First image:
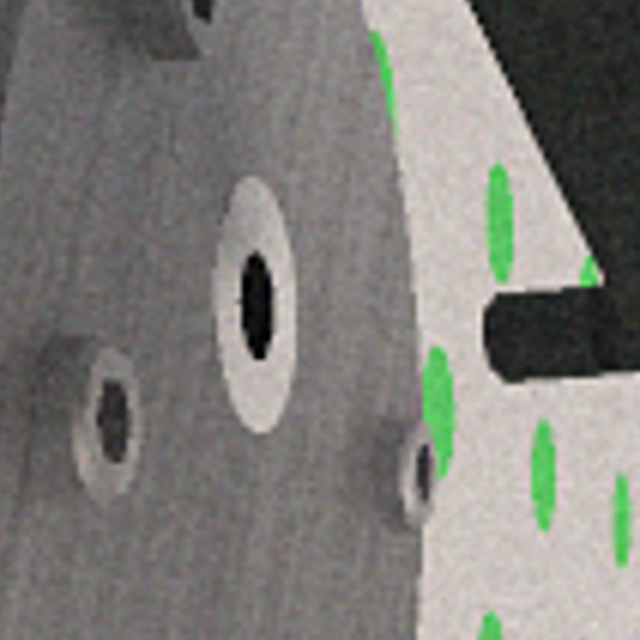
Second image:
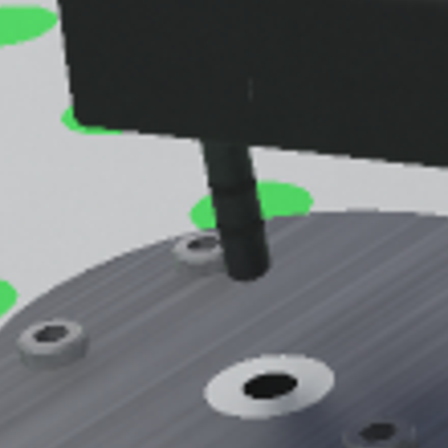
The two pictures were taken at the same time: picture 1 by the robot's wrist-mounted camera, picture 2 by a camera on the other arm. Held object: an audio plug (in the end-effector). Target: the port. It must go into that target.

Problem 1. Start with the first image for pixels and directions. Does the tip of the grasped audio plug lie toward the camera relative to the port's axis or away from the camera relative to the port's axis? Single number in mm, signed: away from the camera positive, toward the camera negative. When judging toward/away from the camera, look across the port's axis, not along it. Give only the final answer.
1

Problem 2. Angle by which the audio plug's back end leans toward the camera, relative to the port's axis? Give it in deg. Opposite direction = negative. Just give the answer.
-2

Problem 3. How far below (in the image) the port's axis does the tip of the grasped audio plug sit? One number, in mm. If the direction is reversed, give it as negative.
1

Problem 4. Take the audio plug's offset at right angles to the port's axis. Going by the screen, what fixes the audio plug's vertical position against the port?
Bring it higher

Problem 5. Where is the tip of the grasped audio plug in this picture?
(489, 339)

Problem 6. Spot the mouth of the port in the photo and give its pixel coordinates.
(256, 306)

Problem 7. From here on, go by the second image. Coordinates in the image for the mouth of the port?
(269, 386)

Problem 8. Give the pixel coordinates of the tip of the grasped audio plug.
(249, 273)

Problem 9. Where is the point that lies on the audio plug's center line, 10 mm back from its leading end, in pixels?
(227, 158)

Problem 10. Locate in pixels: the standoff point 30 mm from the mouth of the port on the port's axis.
(223, 19)

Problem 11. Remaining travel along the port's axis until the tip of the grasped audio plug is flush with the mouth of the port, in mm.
9 mm

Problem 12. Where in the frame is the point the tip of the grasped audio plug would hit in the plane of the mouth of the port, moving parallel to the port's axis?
(263, 379)

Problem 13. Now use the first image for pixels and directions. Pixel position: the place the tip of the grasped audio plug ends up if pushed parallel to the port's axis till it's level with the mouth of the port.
(263, 337)
